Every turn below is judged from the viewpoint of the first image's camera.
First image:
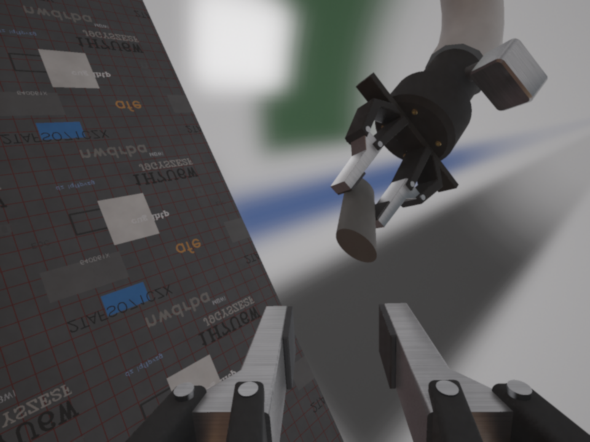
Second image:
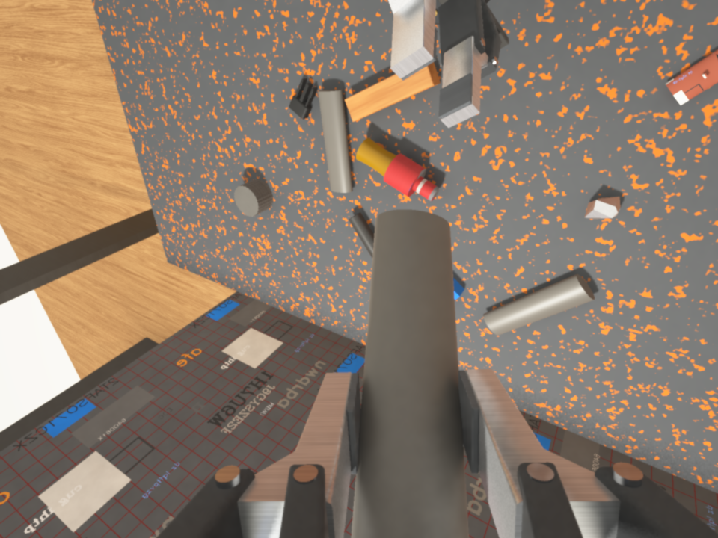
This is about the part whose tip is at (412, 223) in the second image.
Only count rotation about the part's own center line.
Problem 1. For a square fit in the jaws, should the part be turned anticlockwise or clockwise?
clockwise

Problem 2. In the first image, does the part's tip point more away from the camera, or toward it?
toward
